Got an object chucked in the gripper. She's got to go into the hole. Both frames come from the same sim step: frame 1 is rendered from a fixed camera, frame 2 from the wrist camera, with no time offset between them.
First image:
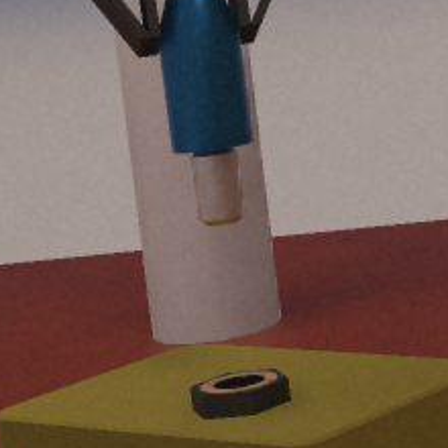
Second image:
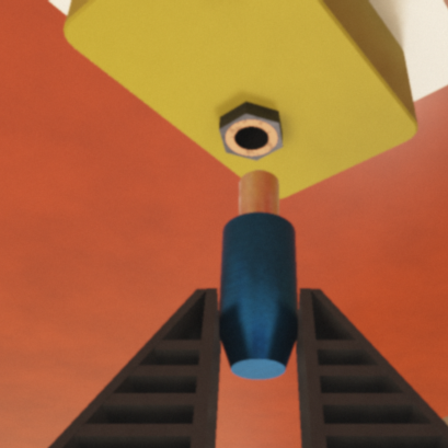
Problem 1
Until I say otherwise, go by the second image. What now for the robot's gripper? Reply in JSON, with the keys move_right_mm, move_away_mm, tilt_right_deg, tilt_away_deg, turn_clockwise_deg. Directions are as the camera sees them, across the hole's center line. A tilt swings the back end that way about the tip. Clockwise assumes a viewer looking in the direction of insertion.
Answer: {"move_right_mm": -1.8, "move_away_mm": 15.6, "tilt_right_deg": 0, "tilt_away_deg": 2, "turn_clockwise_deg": 0}

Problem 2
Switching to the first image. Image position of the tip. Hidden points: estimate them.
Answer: x=223, y=222

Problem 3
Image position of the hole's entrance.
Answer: x=239, y=382

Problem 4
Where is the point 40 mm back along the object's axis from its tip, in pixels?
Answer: x=194, y=3

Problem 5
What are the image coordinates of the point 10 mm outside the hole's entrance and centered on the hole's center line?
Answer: x=232, y=326

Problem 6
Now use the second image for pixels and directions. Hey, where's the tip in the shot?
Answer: x=259, y=178

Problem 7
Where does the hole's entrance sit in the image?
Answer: x=251, y=138

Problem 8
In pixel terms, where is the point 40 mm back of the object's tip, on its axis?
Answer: x=258, y=358

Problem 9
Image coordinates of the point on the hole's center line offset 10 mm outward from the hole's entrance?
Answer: x=251, y=169

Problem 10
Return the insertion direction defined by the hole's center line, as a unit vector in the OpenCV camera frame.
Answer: [0.00, -0.86, 0.51]

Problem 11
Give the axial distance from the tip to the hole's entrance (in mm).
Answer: 25.7 mm

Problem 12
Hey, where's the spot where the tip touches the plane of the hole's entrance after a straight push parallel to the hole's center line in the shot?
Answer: x=259, y=91

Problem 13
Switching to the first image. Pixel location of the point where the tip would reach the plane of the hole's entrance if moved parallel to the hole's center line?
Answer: x=240, y=361

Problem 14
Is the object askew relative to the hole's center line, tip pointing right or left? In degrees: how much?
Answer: Right, 0.4°
